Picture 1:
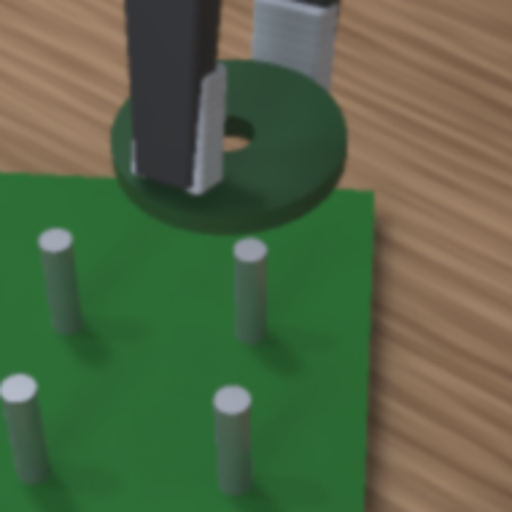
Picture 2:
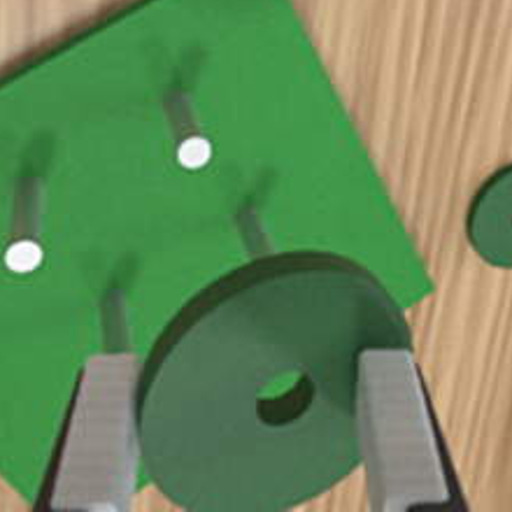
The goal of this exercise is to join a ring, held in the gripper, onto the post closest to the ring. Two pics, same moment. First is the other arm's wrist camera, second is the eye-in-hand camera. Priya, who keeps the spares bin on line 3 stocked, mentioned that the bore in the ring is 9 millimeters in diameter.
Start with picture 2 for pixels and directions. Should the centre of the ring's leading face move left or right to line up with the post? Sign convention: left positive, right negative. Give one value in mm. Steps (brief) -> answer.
Leading end at x=274, y=372, post at x=194, y=152
Gap along the axis ≈ 67.4 mm
Pushed straight on, it lands at x=192, y=150
Its miss has a component of 1.4 px left
Scale that way ≈ 4.23 px/mm
Offset = 1.4 / 4.23 = 0.3 mm
=> -0.3
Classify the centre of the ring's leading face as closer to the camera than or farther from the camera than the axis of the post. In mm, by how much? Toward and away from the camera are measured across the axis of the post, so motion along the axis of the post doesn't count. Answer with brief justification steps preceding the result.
Picture 2: leading end at x=274, y=372, post at x=194, y=152
Picture 1: leading end at x=230, y=153, post at x=232, y=399
Let g be the gap along the axis, d the offset away from picture 2's camera, and s the offset to the right in picture 2
s ≈ -0.3 mm
In picture 2 it looks 34.1 mm out along the axis: 0.52 g + 0.86 d = 34.1
In picture 1 it looks 0.9 mm across the axis (right is positive): -0.96 d - 0.28 s = 0.9
Solving: g = 67.0 mm, d = -0.8 mm
=> Closer, 0.8 mm
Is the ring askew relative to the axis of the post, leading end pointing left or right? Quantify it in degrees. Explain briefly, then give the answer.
Leading end at x=274, y=372
10 mm back along its center line: x=298, y=430
If it were straight, that would be at x=296, y=431
The difference has a component of 2.3 px right
At about 7.57 px/mm, that's 2.3 / 7.57 = 0.3 mm
Its back end leans asin(0.3 / 10) = 2° that way, so its leading end points left
=> Left, 2 degrees
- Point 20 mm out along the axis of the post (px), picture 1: x=230, y=335
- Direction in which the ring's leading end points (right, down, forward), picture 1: [0.00, 0.67, 0.74]
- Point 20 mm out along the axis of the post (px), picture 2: x=211, y=199
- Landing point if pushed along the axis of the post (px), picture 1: x=236, y=399
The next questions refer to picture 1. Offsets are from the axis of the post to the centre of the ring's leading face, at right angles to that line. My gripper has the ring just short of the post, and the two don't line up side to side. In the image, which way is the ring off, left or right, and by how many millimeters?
Right, 0.9 mm
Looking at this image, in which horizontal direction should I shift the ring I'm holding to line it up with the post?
To the left.
